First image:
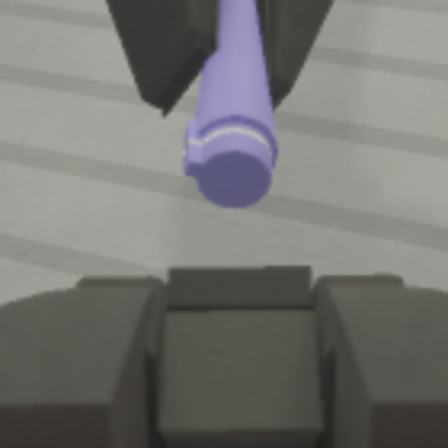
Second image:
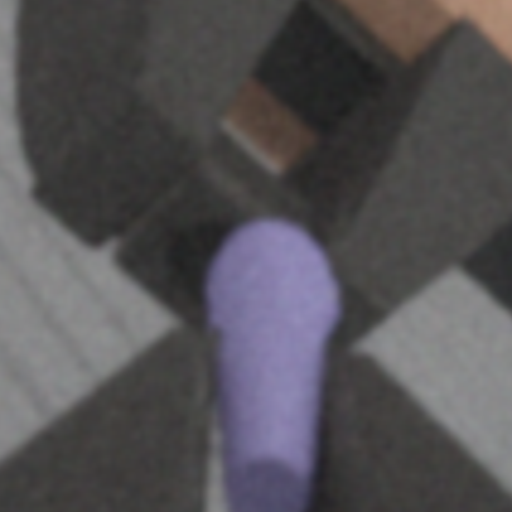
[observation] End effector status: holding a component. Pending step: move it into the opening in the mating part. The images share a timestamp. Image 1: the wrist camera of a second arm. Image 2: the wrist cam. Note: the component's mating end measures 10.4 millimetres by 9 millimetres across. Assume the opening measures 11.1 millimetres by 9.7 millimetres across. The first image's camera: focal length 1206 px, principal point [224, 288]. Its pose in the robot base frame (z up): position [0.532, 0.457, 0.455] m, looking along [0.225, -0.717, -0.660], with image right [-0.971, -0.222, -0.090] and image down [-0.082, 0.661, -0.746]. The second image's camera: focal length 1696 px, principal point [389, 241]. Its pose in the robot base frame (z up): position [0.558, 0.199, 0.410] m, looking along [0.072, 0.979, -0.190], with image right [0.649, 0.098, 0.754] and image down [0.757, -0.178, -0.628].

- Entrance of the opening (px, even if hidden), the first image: [239, 308]
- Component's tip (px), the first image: [233, 180]
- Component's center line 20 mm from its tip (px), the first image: [233, 85]
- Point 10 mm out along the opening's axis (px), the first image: [239, 250]
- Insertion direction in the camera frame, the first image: [0.00, 0.68, -0.73]
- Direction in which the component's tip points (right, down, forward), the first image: [0.00, 0.68, -0.73]
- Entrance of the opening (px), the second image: [213, 269]
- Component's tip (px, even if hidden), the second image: [269, 267]
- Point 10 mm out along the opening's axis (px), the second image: [209, 305]
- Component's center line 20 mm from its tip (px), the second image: [268, 352]
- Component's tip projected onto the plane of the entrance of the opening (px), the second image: [270, 219]
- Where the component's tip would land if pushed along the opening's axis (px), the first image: [234, 258]
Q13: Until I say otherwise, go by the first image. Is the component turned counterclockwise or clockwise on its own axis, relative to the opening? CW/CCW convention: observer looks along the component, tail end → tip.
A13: Counterclockwise
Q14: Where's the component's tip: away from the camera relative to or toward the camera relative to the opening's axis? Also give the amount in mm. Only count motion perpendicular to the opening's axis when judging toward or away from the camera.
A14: 7.6 mm toward
